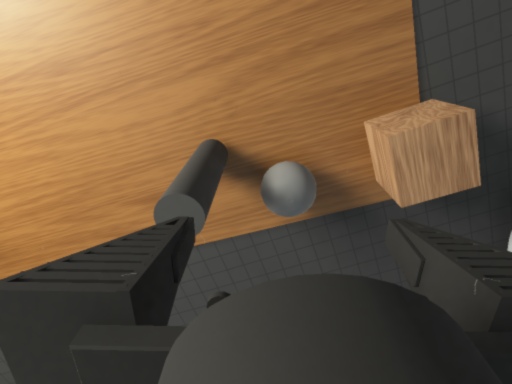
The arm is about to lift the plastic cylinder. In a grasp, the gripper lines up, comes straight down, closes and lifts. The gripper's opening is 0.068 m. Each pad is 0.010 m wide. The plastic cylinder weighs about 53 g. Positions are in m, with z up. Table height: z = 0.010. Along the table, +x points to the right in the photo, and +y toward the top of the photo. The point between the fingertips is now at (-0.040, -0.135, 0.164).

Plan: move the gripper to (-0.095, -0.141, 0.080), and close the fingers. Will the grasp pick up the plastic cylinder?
Yes
